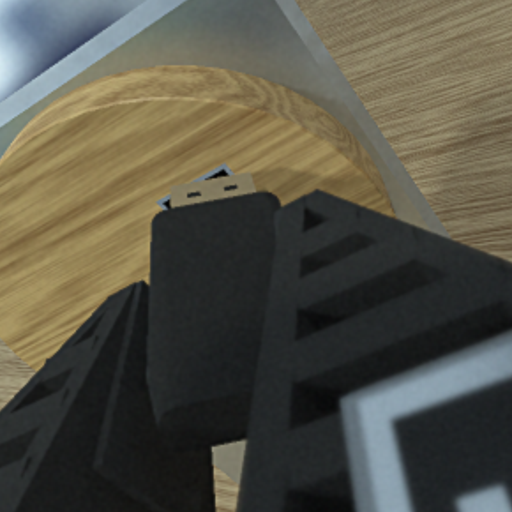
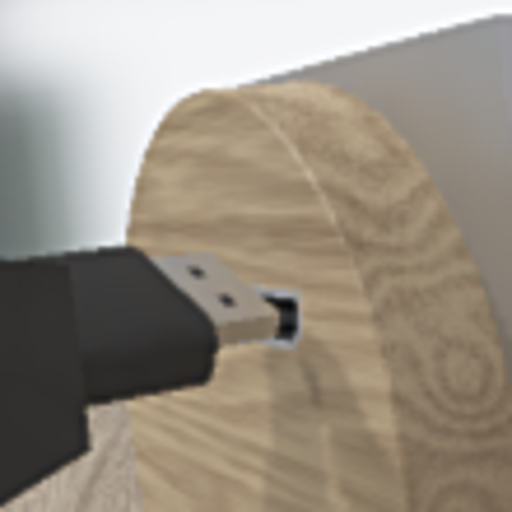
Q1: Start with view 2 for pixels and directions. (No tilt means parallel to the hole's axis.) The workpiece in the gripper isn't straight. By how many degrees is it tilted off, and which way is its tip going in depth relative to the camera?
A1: 10°, tip away from the camera
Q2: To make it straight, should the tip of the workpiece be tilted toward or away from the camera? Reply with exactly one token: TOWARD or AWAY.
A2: TOWARD
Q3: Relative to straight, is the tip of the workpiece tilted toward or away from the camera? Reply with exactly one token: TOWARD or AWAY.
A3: AWAY
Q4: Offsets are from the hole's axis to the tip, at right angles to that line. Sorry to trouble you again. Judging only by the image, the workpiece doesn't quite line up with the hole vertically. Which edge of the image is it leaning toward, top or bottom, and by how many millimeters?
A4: Top, 2 mm
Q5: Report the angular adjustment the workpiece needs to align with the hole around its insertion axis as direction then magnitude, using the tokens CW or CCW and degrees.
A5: CCW 27
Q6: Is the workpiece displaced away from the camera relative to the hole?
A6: No
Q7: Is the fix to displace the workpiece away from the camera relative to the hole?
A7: Yes
